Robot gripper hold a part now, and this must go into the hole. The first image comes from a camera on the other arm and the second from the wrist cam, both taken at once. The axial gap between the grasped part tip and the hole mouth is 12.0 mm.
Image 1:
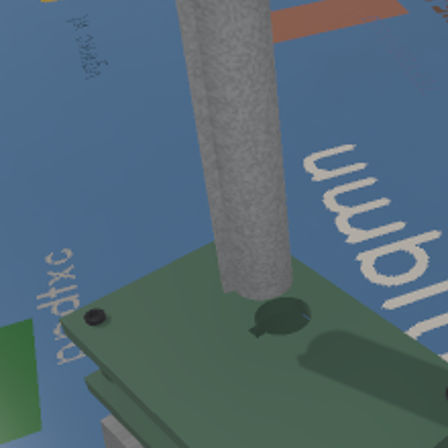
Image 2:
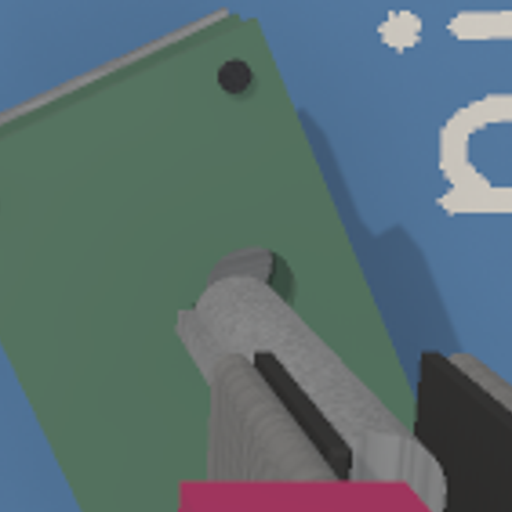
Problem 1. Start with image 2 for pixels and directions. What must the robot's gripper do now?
Swing the part's tail end 2 deg to the left, pivoting on its tip. Roll it 26 deg anticlockwise, as seen from its tail end. Shift the part 3.2 mm to the right and 1.6 mm toward the top of the picture. Then push it straight in.

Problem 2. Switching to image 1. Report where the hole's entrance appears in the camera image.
(283, 315)

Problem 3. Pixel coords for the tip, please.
(262, 280)

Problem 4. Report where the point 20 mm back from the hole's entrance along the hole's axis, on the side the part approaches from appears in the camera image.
(271, 241)

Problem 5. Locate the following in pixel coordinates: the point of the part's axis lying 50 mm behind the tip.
(234, 40)

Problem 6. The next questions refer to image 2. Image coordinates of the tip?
(238, 320)

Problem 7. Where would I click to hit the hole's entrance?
(250, 291)

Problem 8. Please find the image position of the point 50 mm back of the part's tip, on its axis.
(321, 425)

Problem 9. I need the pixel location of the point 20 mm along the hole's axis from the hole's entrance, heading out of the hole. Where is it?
(272, 321)

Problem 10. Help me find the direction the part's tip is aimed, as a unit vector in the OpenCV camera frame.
[0.00, -0.31, 0.95]

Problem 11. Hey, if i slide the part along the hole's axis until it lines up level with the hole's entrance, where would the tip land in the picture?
(226, 303)

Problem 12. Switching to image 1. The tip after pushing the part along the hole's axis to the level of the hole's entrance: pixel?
(270, 323)

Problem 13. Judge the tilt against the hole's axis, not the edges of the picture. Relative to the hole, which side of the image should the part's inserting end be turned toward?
Right
